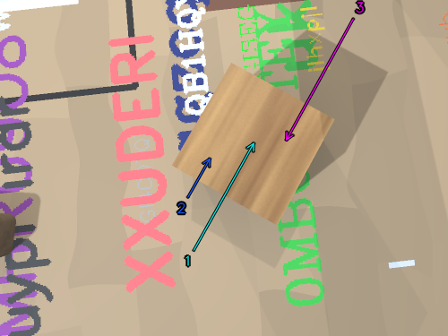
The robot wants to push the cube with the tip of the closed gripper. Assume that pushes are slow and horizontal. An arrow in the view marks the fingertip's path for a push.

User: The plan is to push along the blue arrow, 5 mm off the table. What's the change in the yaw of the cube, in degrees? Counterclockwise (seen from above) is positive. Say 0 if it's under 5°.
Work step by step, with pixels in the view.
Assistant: The push goes from (187, 197) to (209, 158).
In the view, it goes mostly up.
The center of mass is at (254, 144).
The push's line passes left of the center of mass.
Pushing up, left of the center of mass, turns it clockwise.
Answer: -12
